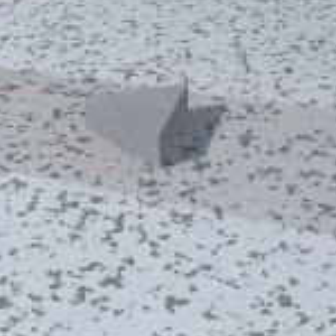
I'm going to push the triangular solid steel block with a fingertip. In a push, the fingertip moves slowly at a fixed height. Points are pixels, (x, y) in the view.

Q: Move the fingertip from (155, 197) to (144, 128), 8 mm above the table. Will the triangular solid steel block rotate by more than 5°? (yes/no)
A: yes
